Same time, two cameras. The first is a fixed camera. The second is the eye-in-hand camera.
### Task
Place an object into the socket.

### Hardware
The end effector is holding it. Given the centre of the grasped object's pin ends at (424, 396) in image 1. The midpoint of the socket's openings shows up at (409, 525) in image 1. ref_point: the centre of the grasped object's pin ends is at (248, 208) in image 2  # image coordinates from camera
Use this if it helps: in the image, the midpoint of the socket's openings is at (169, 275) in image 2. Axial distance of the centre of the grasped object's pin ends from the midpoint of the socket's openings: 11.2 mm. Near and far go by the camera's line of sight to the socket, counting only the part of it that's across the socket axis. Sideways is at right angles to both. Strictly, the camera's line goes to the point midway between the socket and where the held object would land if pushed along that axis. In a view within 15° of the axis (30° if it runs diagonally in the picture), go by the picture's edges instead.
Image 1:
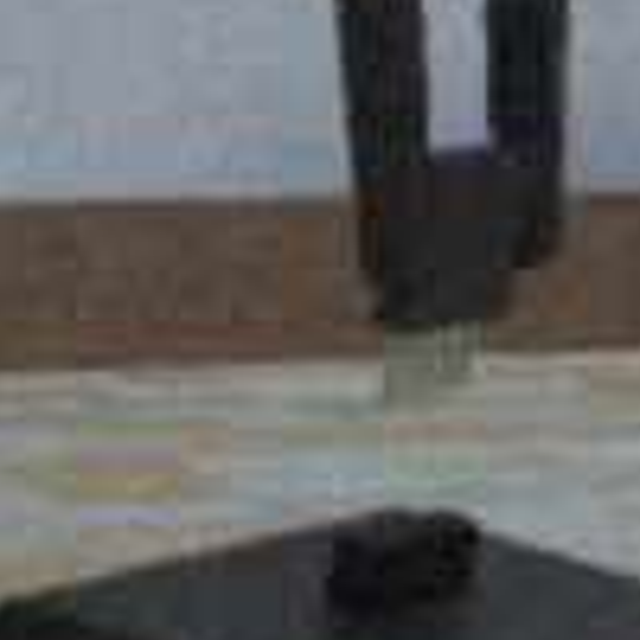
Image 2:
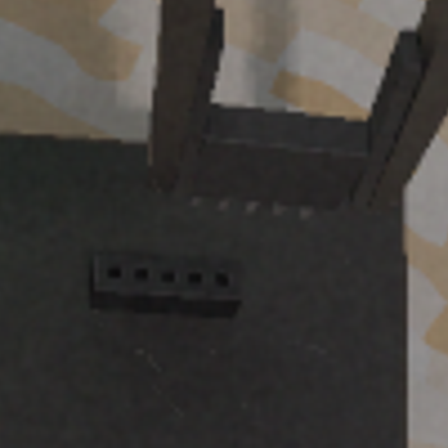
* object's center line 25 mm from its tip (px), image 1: (467, 163)
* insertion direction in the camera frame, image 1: [-0.17, 0.95, 0.27]
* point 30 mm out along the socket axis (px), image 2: (201, 187)
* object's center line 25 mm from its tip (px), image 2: (287, 133)
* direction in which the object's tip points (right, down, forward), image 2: [-0.03, 0.14, 0.99]
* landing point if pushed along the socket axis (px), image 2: (234, 239)
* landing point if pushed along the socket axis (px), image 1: (409, 500)
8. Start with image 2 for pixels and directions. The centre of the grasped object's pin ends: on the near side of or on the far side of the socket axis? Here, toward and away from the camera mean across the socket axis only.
far side
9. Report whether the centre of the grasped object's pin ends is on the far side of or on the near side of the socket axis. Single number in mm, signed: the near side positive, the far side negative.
-8.1
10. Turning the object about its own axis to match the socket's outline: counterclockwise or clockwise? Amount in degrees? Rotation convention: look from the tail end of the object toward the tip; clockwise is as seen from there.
counterclockwise, 1°
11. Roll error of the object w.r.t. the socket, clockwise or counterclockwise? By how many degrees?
clockwise, 1°
